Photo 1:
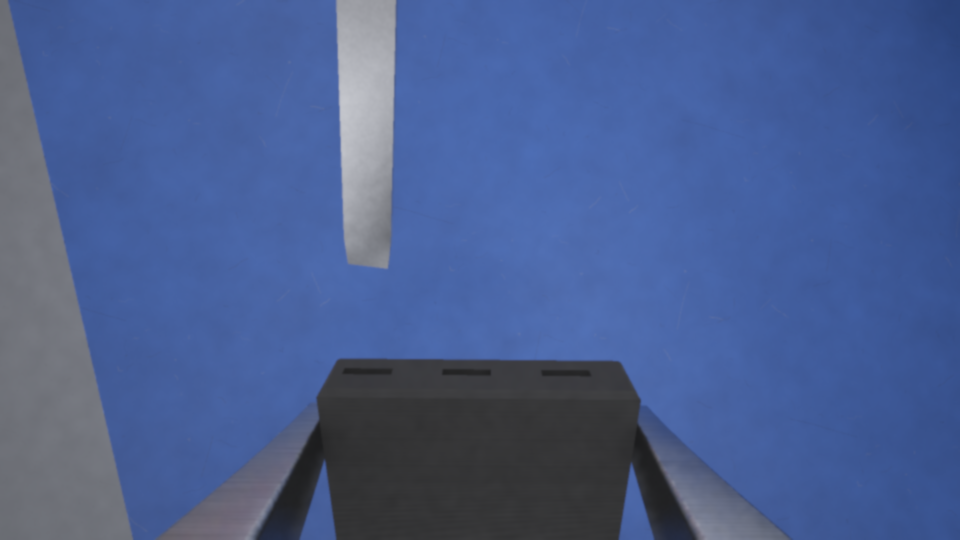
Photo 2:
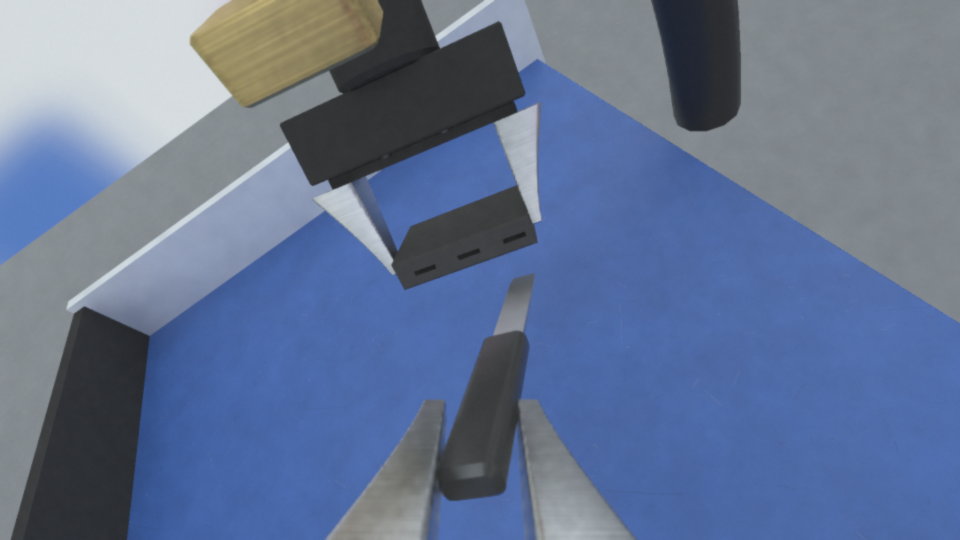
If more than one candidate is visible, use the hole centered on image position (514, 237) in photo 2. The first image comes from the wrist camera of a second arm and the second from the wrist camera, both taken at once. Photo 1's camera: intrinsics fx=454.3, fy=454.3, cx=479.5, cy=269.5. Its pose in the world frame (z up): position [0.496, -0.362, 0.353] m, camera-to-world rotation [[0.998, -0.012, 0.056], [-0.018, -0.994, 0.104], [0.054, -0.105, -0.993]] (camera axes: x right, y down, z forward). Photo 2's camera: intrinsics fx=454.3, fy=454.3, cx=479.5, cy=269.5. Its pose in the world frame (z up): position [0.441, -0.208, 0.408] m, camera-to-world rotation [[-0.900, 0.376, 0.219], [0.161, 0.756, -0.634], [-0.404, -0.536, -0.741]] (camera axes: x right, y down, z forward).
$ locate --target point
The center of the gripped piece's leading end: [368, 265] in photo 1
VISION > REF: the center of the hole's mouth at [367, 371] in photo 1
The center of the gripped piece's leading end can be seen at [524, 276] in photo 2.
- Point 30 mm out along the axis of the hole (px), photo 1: [358, 268]
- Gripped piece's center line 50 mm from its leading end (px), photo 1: [367, 69]
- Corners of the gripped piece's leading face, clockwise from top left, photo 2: [513, 278], [534, 272], [534, 274], [514, 280]
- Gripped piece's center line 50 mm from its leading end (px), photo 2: [512, 321]
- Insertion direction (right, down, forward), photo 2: [0.04, -0.44, 0.90]
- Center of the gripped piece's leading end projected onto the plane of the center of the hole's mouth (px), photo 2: [521, 255]
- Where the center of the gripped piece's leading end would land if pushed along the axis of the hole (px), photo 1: [375, 350]

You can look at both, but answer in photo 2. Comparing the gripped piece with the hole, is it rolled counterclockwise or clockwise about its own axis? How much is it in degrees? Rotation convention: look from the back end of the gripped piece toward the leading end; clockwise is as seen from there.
Clockwise, 2°

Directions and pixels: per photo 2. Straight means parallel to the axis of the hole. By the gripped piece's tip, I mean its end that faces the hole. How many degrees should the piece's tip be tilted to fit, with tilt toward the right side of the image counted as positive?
-8°

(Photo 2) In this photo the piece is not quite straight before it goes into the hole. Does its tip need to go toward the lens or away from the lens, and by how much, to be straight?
Toward the lens, 6°

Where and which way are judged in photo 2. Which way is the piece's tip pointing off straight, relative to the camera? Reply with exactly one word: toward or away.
away

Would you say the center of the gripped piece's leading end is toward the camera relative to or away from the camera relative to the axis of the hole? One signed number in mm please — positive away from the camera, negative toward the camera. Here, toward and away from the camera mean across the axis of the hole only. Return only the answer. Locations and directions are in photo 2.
11

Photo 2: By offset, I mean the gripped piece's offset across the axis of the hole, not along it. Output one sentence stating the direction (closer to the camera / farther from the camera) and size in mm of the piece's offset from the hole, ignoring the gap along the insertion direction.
The piece is 11 mm farther from the camera.

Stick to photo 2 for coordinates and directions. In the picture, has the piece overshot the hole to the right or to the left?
It has overshot to the right.

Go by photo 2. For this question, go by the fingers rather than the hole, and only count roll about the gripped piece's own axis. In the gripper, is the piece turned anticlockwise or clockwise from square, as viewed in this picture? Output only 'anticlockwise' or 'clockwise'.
anticlockwise

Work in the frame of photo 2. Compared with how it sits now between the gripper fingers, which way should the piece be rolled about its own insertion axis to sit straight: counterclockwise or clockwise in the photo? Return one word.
clockwise
